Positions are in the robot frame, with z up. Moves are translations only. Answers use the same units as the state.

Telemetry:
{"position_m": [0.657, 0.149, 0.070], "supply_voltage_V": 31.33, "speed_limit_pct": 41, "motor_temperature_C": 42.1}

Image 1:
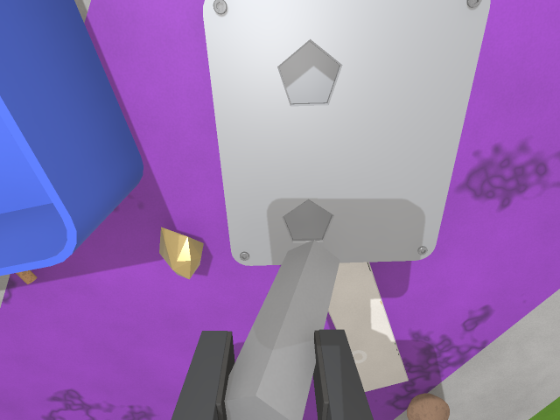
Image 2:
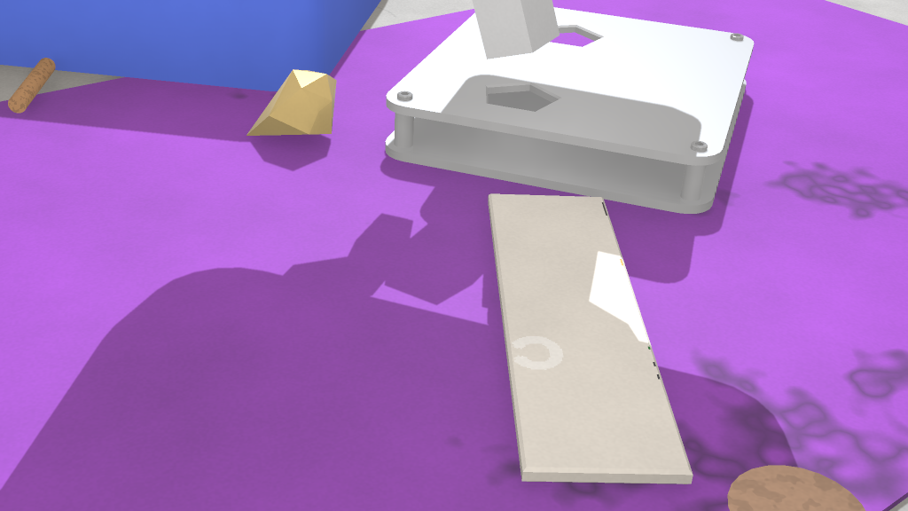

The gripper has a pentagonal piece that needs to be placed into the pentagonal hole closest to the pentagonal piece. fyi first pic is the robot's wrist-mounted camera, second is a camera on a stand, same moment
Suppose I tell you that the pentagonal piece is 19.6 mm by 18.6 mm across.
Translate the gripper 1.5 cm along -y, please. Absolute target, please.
[0.657, 0.134, 0.070]
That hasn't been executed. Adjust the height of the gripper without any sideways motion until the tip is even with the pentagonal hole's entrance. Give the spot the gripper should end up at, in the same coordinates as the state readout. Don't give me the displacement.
[0.657, 0.149, 0.054]
